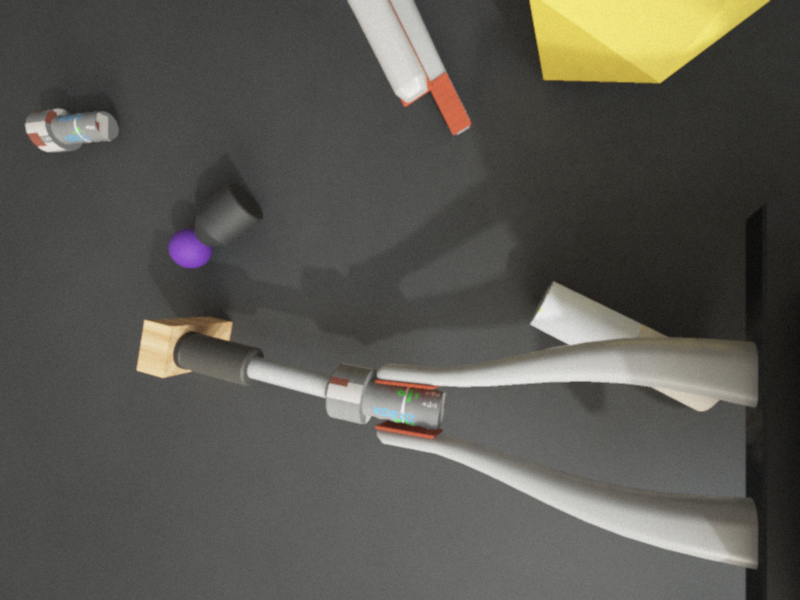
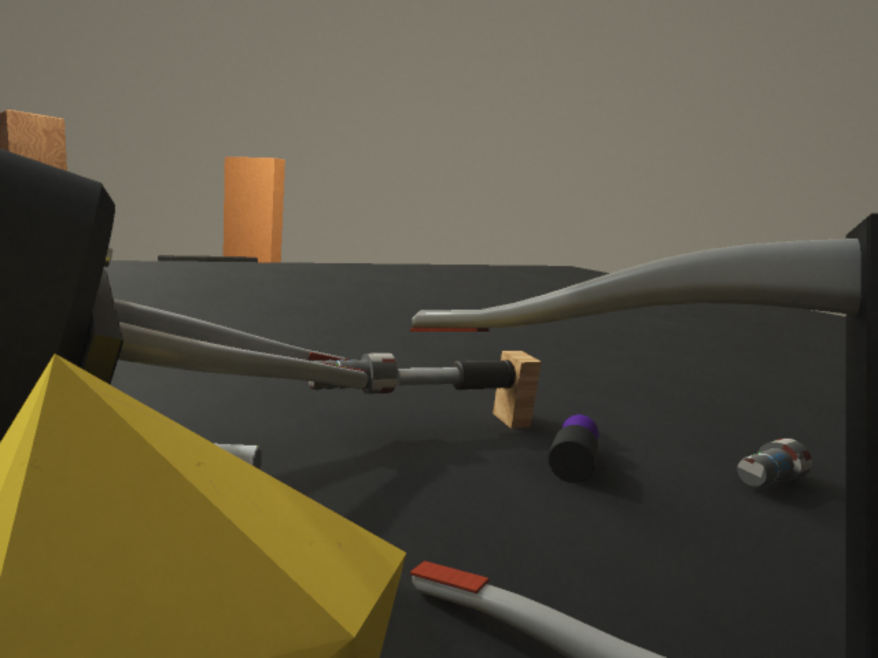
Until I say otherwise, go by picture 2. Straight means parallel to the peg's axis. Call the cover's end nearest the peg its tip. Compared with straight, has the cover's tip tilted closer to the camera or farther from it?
Farther from the camera.
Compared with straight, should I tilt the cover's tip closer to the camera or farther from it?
Closer to the camera.
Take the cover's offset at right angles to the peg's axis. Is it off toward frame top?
Yes
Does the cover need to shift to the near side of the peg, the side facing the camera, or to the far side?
far
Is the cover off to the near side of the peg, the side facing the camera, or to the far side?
near
